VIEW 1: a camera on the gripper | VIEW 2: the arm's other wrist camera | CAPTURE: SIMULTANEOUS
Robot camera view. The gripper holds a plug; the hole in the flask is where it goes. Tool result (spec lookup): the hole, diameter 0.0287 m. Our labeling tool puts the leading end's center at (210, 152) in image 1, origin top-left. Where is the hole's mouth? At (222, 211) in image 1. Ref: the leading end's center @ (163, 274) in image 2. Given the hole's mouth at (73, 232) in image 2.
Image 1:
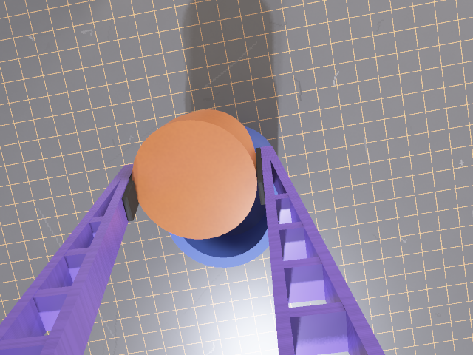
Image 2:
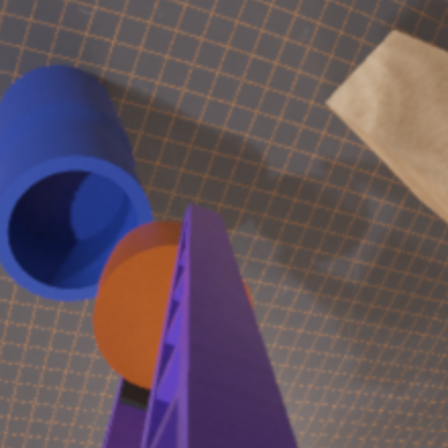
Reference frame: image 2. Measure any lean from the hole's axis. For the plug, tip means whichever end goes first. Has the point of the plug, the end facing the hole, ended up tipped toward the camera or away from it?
Away from it
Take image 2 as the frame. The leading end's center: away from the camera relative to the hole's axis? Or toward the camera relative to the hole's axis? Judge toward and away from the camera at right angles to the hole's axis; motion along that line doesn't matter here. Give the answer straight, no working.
Away
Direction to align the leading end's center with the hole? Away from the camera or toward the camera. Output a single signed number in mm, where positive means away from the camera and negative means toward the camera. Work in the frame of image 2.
-10.5
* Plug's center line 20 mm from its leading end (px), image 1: (196, 177)
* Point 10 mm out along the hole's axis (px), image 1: (220, 220)
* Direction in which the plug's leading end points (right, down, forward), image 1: [0.11, -0.33, 0.94]
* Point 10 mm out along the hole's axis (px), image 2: (77, 253)
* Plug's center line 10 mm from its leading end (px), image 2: (167, 293)
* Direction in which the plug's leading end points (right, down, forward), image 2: [-0.16, -0.41, 0.90]
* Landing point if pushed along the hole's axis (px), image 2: (154, 252)
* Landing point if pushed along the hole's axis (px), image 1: (213, 148)
